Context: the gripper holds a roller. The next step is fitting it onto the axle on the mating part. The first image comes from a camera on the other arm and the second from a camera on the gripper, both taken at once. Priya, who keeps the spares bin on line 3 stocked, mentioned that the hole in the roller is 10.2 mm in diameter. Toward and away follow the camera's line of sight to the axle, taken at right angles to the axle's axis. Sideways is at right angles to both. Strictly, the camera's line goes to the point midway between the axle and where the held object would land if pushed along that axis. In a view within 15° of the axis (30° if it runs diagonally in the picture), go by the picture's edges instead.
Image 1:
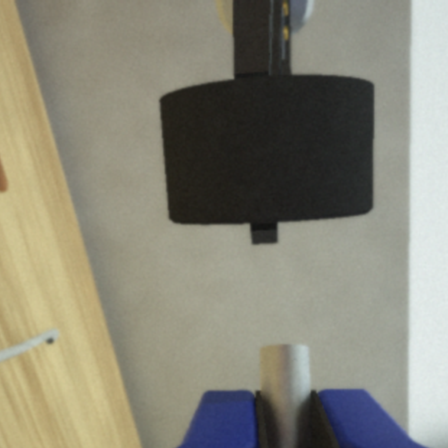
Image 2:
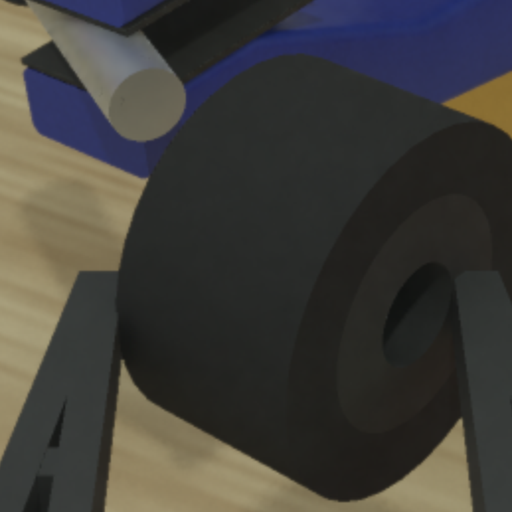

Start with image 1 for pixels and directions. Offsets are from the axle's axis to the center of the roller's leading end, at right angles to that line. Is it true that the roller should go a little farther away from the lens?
Yes

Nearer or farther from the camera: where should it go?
farther

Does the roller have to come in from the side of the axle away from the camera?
No

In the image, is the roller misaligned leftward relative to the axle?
Yes

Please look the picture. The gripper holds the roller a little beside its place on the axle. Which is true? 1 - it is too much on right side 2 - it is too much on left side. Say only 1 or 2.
2

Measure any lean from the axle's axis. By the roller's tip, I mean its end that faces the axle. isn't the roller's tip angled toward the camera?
no
